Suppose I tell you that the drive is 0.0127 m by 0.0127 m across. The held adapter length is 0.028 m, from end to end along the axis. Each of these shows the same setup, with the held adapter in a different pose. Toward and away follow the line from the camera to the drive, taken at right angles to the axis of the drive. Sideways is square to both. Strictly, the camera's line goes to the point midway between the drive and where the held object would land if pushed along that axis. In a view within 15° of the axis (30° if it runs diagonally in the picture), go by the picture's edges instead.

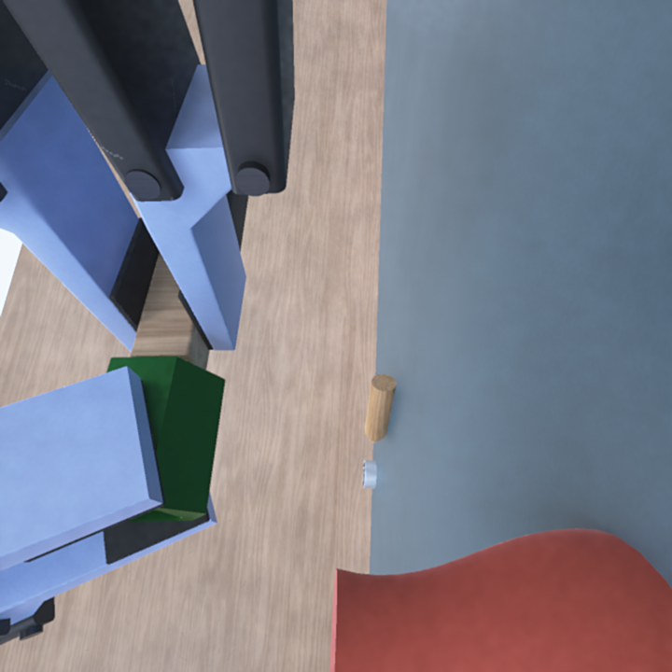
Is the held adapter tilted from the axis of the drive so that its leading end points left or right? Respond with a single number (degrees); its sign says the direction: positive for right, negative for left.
0
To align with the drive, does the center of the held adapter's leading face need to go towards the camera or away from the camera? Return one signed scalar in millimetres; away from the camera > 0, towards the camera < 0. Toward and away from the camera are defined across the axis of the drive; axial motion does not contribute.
0.0
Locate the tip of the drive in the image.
(169, 368)
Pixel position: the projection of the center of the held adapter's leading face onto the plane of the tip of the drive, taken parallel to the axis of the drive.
(169, 368)
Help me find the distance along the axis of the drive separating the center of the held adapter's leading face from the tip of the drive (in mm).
2.7 mm

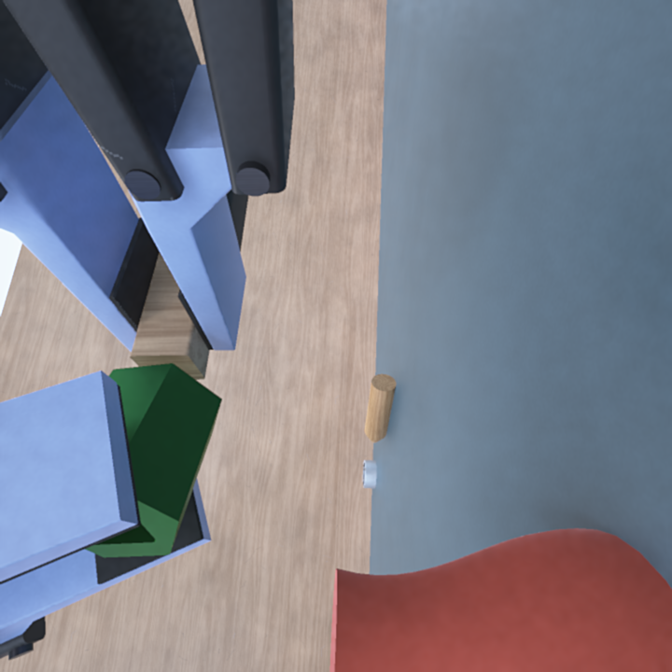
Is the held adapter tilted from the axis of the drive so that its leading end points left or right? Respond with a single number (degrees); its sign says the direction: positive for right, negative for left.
11
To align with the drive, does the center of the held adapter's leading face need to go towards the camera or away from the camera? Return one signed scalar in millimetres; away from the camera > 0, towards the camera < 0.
-2.6
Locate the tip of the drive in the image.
(169, 368)
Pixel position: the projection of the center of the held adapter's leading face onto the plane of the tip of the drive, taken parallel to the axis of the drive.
(172, 373)
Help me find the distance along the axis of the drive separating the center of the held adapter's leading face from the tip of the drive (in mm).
7.2 mm

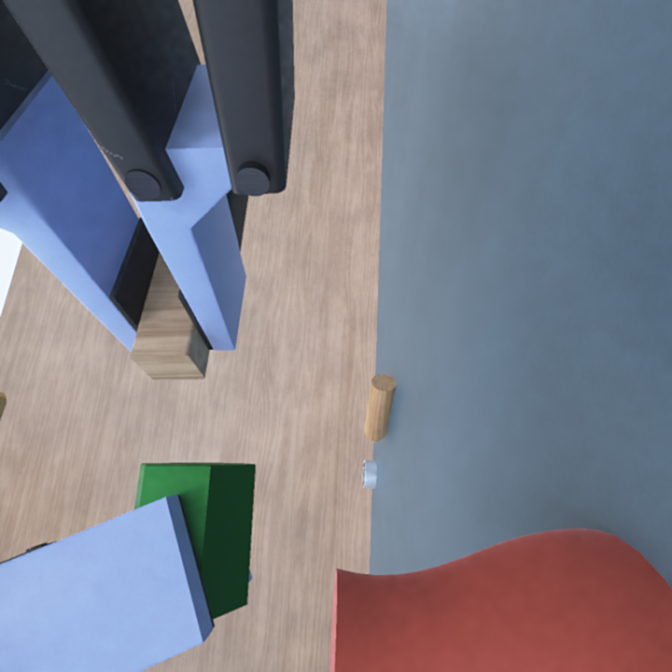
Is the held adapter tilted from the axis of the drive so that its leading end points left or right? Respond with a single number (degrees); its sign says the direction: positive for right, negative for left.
-4
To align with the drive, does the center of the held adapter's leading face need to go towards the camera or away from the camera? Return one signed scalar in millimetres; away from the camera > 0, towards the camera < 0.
-8.0
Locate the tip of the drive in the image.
(169, 368)
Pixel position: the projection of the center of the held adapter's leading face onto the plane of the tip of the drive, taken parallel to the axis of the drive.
(210, 387)
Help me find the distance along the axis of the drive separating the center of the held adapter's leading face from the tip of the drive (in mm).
18.5 mm

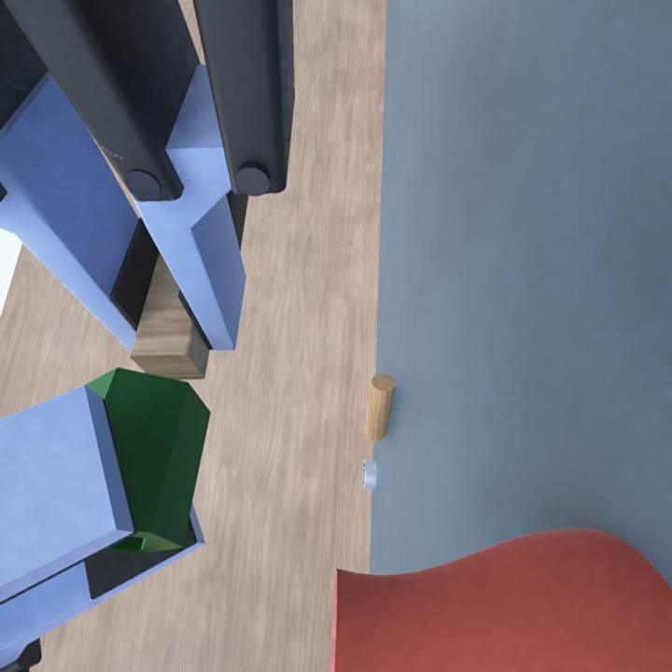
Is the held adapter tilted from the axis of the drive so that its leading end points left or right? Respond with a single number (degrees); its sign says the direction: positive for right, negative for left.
3
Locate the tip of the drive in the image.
(169, 368)
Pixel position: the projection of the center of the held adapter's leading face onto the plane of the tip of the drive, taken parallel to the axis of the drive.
(156, 367)
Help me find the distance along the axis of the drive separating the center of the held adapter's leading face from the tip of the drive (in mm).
7.6 mm

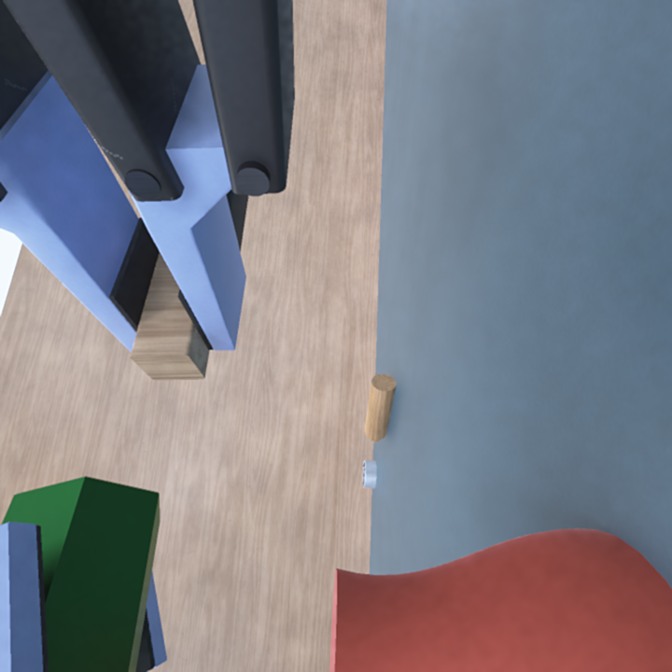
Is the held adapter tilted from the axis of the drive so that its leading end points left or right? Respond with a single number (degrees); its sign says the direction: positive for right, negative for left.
0
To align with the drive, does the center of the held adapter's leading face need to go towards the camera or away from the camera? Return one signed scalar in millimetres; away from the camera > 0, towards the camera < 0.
-3.8
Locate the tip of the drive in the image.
(169, 368)
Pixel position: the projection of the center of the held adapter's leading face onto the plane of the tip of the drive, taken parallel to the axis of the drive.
(133, 368)
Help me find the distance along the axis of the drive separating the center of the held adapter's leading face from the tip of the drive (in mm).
29.0 mm

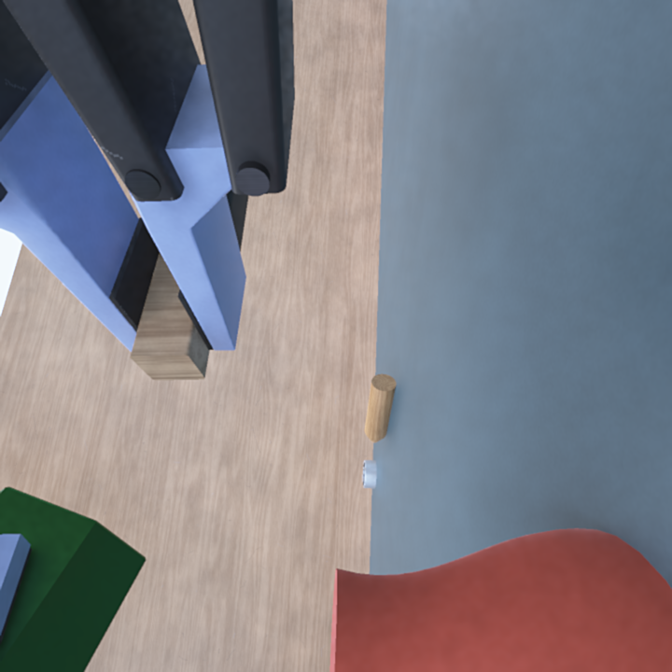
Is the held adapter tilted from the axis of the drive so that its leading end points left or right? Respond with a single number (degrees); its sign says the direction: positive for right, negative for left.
21
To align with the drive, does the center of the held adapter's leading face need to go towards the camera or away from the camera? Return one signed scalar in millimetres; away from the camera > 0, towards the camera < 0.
8.2
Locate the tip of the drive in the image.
(169, 368)
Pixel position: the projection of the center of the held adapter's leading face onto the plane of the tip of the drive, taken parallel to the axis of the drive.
(124, 343)
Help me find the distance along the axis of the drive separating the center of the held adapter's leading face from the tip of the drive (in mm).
33.5 mm

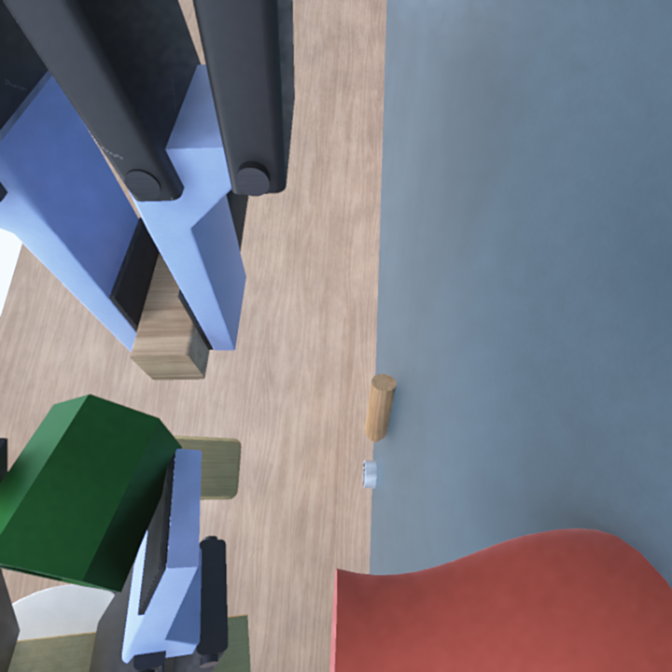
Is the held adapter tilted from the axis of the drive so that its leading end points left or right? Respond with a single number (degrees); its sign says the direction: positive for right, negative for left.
12
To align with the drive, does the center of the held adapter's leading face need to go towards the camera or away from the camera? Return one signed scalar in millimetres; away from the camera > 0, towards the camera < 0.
-3.7
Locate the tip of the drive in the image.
(169, 368)
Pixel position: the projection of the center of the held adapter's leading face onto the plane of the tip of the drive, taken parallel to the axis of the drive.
(136, 369)
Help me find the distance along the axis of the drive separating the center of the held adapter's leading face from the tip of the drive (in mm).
13.0 mm

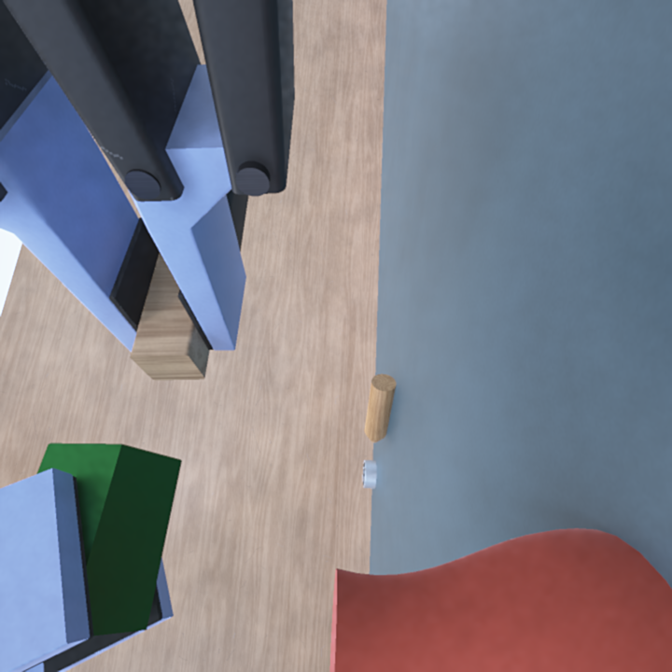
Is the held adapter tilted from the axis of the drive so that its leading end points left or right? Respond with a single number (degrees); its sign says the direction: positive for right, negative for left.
1
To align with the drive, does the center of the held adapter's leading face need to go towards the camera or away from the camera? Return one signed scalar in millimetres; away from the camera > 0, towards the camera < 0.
-2.9
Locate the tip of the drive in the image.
(169, 368)
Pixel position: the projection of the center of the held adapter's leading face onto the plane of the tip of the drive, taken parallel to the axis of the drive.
(141, 368)
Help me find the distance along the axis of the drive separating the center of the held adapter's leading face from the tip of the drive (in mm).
19.9 mm
